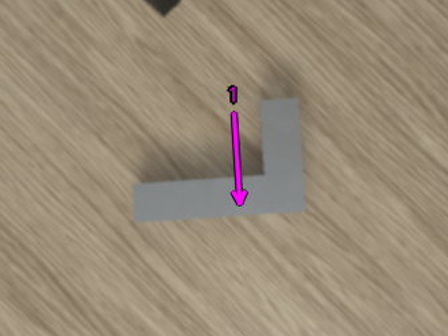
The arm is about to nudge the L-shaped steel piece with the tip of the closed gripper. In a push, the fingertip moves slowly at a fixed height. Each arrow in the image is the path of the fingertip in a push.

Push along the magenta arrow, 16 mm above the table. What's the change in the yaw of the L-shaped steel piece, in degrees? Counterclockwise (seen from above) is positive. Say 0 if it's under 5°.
0
